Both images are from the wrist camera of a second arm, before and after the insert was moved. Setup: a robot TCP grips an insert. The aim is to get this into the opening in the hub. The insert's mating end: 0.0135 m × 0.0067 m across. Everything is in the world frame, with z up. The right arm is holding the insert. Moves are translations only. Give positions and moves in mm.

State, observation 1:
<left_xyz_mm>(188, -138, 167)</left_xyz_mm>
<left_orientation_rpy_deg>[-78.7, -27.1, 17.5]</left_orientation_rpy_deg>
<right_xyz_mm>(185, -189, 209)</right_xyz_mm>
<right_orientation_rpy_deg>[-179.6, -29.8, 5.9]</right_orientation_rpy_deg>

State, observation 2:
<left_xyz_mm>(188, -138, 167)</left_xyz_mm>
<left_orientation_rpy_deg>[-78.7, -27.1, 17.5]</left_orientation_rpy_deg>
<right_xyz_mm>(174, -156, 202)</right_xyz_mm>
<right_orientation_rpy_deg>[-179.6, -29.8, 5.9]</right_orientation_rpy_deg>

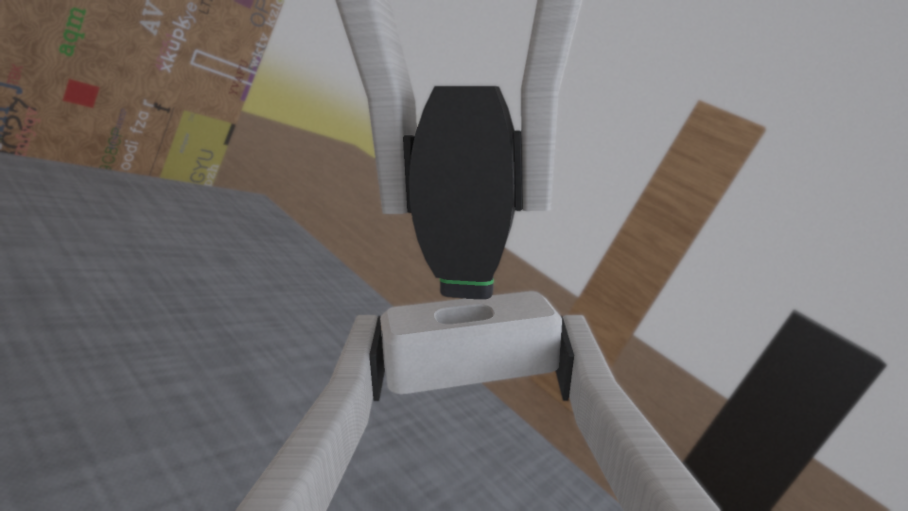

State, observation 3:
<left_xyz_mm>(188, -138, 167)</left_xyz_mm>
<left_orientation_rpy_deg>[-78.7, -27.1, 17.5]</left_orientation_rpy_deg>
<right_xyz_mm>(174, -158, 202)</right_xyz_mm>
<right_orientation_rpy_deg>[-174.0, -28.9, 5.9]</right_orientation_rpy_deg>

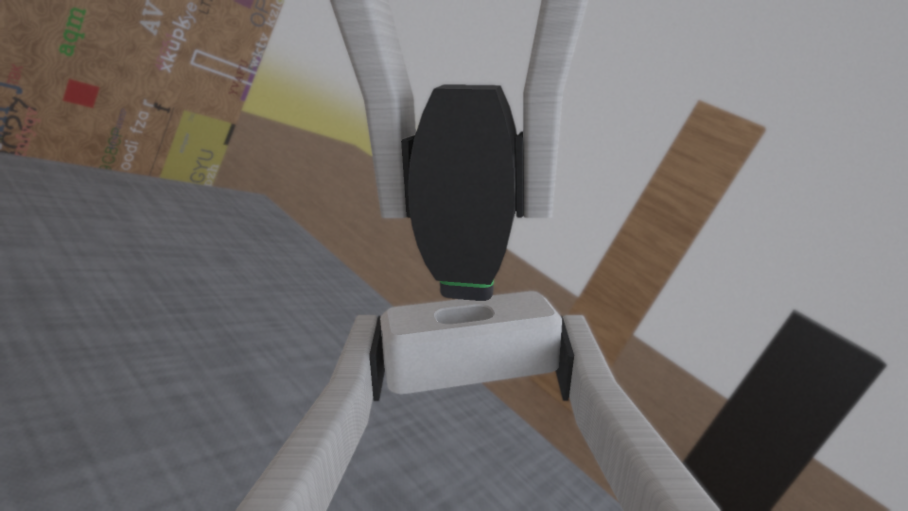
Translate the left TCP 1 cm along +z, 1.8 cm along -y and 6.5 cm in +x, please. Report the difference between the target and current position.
(65, -18, 10)
